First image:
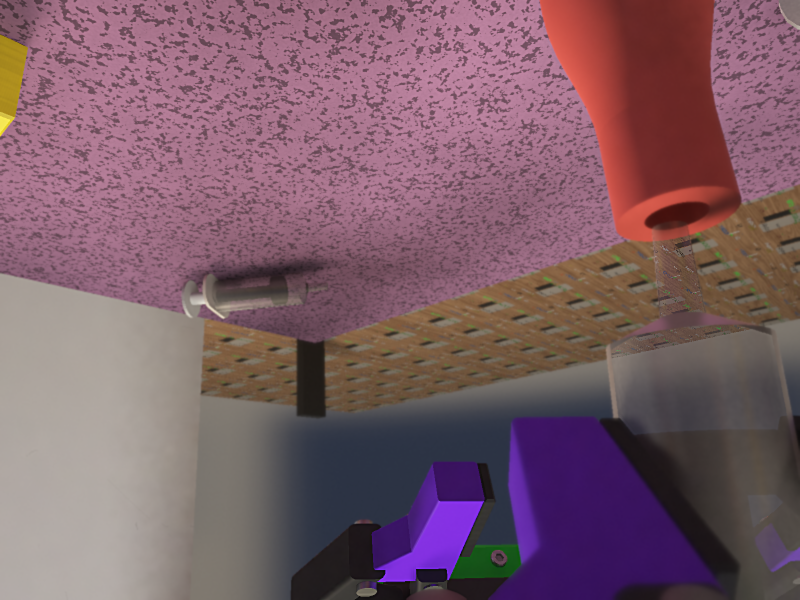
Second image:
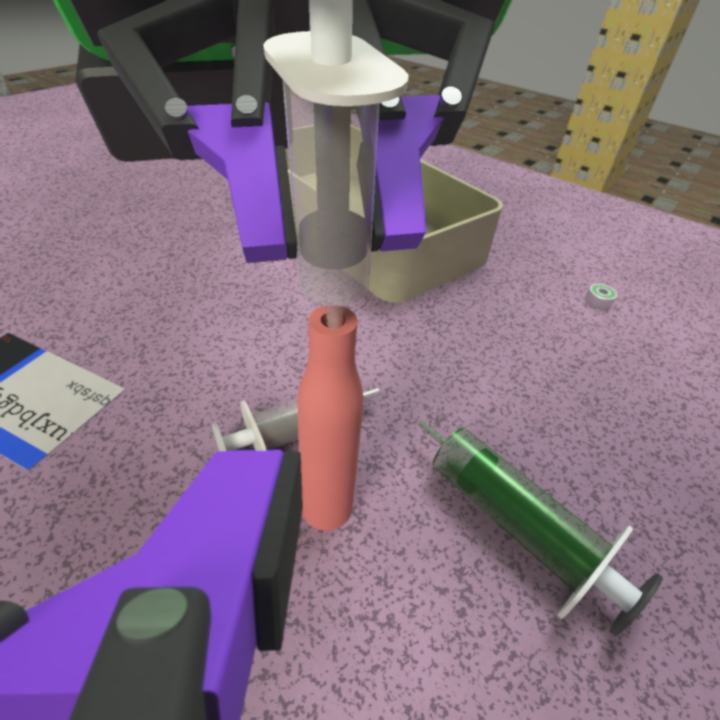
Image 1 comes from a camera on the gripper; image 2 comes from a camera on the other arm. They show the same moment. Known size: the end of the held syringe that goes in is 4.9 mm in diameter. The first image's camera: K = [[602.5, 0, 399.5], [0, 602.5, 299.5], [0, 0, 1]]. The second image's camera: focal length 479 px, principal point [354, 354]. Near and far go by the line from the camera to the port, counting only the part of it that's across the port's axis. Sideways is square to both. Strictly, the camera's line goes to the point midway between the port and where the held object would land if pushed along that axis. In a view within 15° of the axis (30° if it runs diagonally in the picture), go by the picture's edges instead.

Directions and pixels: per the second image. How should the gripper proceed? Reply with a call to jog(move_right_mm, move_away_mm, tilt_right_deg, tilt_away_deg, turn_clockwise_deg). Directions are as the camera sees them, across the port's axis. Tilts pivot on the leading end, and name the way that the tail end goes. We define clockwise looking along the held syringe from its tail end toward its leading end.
jog(-0.5, 2.3, 2, 4, 0)

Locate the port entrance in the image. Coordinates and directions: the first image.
[676, 216]

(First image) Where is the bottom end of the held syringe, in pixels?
[669, 227]

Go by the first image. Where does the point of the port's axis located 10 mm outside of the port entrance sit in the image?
[695, 296]

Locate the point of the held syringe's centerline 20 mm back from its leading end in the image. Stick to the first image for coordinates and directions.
[694, 395]

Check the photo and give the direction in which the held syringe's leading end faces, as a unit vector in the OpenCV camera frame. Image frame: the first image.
[-0.01, -0.96, 0.28]

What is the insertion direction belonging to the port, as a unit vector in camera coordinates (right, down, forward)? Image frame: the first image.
[-0.06, -0.94, 0.34]

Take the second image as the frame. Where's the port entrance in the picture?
[333, 319]

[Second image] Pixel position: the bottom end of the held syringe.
[334, 324]

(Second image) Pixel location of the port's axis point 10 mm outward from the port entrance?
[334, 290]

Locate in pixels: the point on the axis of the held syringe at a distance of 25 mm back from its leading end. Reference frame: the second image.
[333, 246]

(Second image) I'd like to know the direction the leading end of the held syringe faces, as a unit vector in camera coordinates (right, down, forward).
[-0.02, 0.68, 0.73]

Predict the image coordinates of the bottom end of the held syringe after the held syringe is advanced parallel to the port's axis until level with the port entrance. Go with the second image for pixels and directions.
[334, 325]

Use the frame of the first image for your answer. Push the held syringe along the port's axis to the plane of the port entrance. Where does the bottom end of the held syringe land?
[668, 225]

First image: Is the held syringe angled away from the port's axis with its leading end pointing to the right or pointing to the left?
Right

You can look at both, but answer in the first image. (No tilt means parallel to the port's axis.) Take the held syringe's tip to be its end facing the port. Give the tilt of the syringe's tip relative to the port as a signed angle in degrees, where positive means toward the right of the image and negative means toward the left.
+4°
